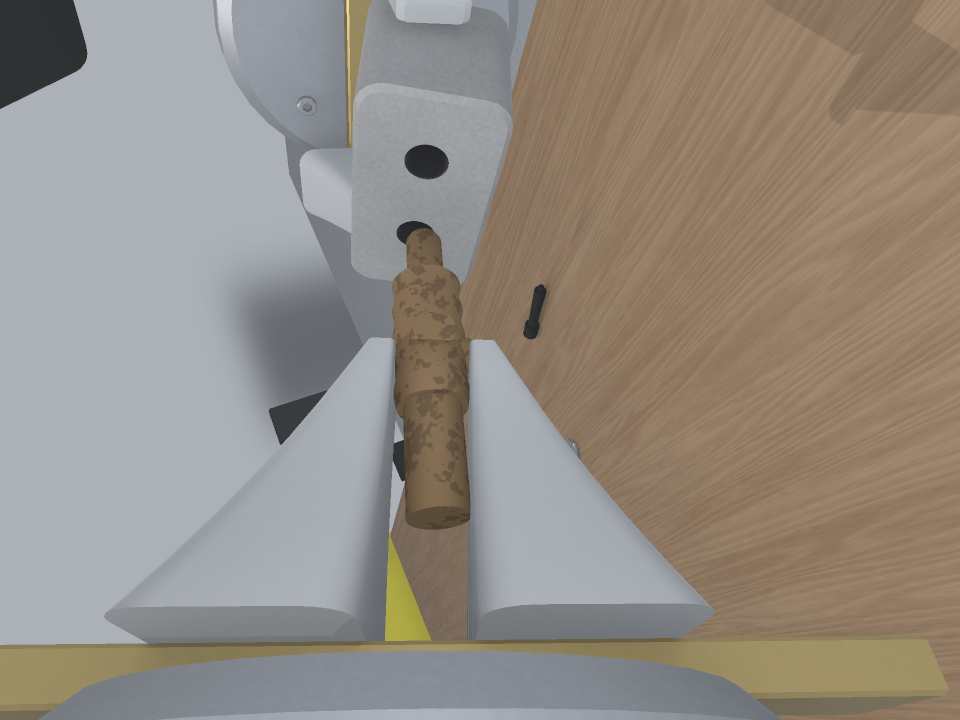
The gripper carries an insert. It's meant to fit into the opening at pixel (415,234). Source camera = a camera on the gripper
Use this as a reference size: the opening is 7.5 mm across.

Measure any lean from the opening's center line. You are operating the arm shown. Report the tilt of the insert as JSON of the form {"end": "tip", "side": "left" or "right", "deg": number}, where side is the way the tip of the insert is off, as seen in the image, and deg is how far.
{"end": "tip", "side": "left", "deg": 5}

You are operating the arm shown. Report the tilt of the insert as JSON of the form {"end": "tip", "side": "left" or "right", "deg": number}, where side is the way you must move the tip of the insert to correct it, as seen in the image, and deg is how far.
{"end": "tip", "side": "right", "deg": 5}

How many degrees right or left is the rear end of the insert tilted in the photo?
5° right.

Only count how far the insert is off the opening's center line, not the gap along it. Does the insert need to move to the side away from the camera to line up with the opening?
Yes

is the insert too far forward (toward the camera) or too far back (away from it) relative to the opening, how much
too far forward, 7.2 mm

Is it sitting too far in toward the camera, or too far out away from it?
Too far in toward the camera

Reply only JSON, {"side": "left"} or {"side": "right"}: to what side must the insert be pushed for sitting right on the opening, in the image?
{"side": "left"}

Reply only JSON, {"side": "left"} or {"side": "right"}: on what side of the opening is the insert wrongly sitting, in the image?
{"side": "right"}

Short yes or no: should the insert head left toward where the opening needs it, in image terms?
Yes

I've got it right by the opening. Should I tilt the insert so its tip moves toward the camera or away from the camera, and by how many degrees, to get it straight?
Tip toward the camera, 5°

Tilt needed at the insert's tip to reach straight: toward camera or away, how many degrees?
Toward, 5°
